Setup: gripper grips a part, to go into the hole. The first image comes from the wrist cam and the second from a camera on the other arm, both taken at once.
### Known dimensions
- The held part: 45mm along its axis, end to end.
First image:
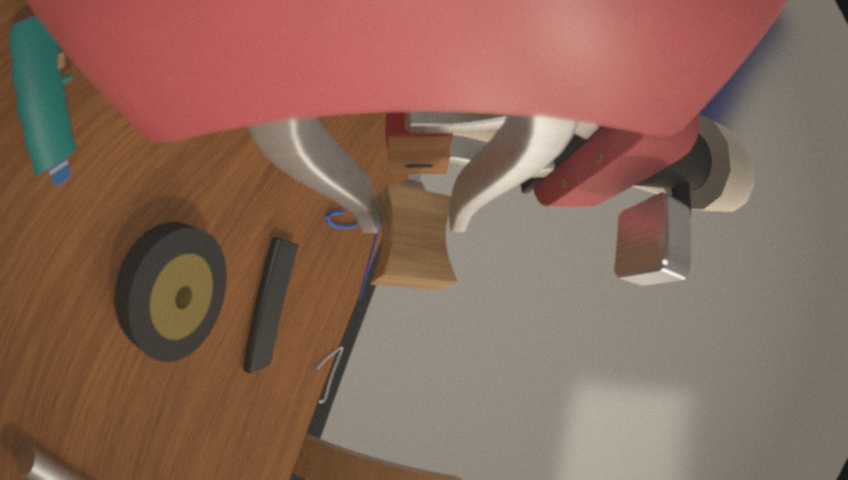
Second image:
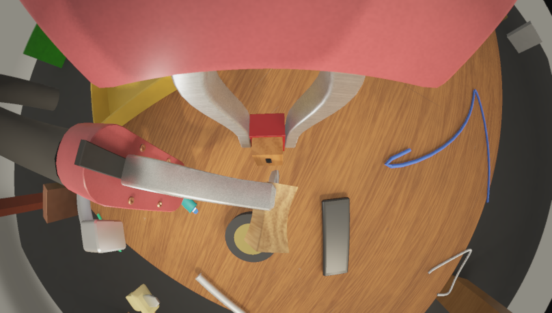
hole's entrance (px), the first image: [419, 165]
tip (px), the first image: [413, 181]
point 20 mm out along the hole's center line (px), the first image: [419, 209]
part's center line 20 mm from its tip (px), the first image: [413, 223]
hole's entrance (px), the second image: [268, 160]
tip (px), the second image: [275, 170]
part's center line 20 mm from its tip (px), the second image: [270, 204]
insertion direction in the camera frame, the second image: [0.00, -0.96, 0.26]
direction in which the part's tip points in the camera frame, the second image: [0.14, -0.96, 0.25]
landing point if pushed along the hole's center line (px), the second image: [275, 161]
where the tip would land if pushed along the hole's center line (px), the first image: [413, 169]

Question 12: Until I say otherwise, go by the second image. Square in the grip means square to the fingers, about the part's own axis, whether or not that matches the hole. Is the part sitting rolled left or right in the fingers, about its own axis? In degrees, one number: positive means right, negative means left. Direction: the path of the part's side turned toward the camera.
23

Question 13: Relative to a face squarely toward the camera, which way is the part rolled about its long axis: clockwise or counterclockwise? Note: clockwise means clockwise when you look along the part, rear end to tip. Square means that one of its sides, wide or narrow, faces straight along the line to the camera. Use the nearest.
clockwise

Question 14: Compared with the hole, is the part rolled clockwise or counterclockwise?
clockwise

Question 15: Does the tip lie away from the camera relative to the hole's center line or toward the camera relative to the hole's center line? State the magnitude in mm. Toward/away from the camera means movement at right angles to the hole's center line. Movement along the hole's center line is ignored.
2.1 mm away

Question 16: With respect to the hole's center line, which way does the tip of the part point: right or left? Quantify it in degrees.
8 degrees right

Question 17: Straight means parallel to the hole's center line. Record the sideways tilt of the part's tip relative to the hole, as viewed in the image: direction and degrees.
Right, 8°

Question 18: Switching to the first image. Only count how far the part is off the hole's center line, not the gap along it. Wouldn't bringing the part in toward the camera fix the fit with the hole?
Yes

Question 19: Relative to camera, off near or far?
Far

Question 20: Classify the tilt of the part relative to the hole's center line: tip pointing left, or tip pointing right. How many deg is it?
0 degrees

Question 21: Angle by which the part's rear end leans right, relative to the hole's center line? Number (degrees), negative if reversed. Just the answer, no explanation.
0
